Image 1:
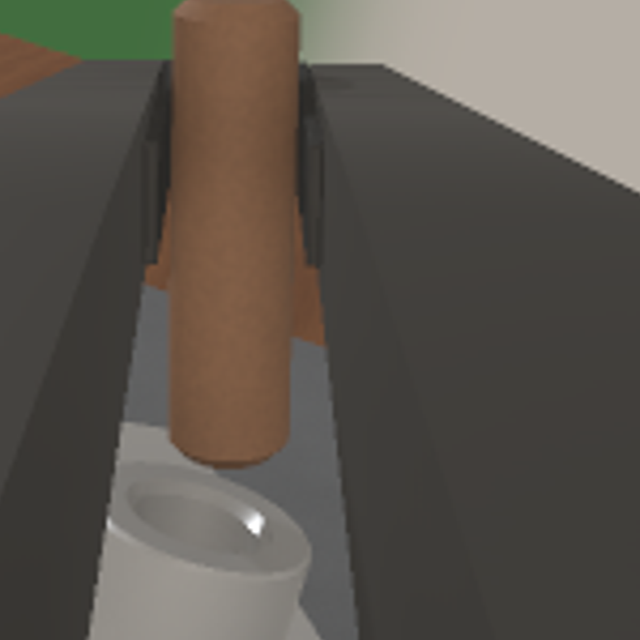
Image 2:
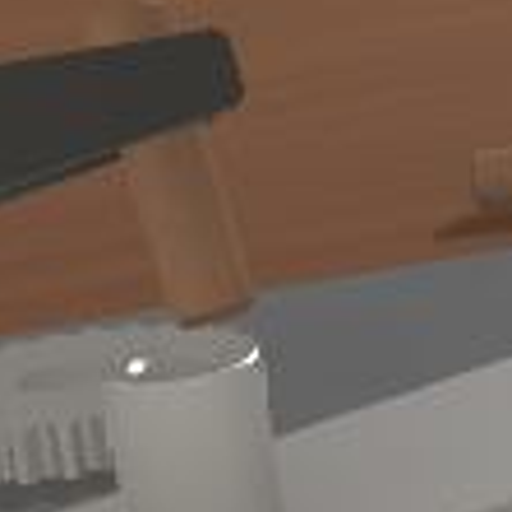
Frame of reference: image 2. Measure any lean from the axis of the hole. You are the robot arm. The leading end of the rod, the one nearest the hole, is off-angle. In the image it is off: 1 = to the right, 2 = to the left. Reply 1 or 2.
1

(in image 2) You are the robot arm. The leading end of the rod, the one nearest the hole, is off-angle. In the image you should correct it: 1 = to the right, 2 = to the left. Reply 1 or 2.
2

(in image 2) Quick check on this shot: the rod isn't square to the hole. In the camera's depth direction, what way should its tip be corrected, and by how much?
Away from the camera, 14°

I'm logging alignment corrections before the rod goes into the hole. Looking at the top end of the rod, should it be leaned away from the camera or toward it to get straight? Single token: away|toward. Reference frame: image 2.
toward

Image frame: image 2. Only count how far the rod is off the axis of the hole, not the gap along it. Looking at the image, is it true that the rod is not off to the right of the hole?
No

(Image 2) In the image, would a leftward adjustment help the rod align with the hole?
Yes

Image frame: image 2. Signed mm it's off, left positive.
-5.2 mm
